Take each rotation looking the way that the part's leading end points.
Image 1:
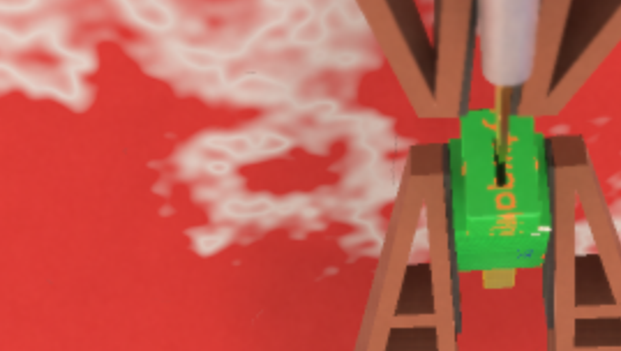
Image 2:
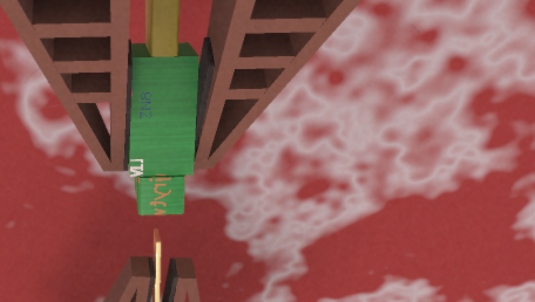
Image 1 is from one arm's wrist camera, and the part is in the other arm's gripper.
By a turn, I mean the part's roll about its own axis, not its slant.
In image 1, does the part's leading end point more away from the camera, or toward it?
toward
